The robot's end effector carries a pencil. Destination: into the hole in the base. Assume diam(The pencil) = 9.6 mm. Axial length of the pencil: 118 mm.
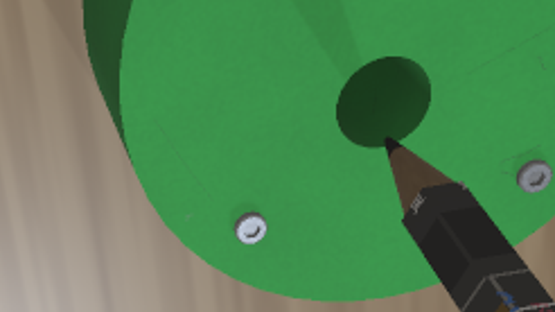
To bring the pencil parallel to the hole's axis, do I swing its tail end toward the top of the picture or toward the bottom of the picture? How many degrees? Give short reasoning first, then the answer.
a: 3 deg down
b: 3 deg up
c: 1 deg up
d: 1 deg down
Leading end at (387, 139)
30 mm back along its center line: (459, 241)
If it were straight, that would be at (463, 230)
The difference has a component of 11.8 px toward the bottom of the picture
At about 7.91 px/mm, that's 11.8 / 7.91 = 1.5 mm
Its tail end leans asin(1.5 / 30) = 3° that way, so its leading end points toward the top of the picture
So: b
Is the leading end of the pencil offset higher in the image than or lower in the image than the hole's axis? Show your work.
Leading end at (387, 139), hole at (383, 103)
Gap along the axis ≈ 1.3 mm
Pushed straight in, it lands at (384, 136)
Its miss has a component of 34.2 px toward the bottom of the picture
Scale that way ≈ 7.25 px/mm
Offset = 34.2 / 7.25 = 4.7 mm
So: Lower
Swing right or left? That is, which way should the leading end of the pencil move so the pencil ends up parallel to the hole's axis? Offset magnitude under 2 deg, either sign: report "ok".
ok
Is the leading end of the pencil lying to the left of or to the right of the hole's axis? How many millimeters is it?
1.2 mm right
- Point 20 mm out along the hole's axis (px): (431, 157)
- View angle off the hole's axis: 27 deg
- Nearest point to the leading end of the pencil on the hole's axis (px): (386, 106)
